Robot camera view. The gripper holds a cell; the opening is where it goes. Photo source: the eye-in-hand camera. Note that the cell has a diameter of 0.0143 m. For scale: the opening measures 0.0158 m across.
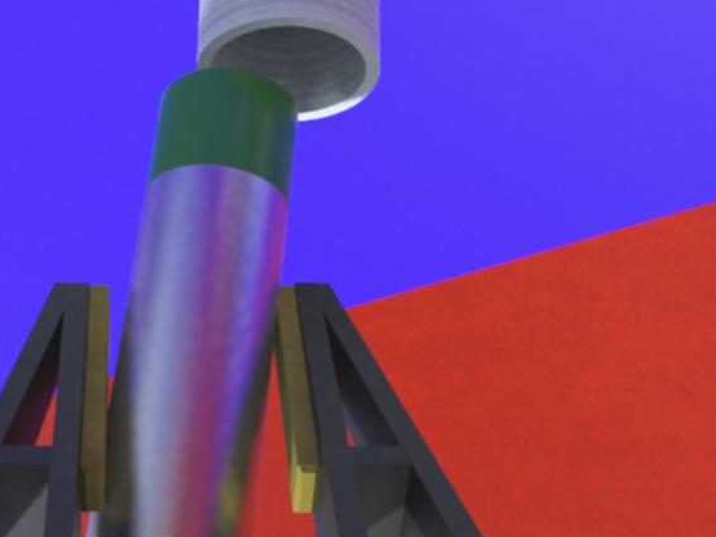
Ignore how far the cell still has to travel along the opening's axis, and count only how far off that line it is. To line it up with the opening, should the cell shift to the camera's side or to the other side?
the camera's side

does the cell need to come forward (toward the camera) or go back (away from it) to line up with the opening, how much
forward, 3.2 mm

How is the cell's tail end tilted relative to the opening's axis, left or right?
Left

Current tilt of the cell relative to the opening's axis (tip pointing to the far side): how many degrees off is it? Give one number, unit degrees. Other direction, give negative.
5

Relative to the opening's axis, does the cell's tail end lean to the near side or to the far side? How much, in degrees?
Near side, 5°

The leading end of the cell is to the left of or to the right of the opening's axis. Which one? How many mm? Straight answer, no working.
Left, 5.8 mm
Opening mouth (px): (287, 72)
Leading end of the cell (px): (229, 109)
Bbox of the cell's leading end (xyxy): [161, 64, 298, 150]
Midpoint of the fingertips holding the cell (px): (191, 305)
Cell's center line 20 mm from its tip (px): (206, 274)
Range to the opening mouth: 14.2 cm
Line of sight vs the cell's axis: 53°
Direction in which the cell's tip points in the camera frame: [0.14, -0.86, 0.49]
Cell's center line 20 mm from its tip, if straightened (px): (222, 284)
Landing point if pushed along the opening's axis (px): (230, 88)
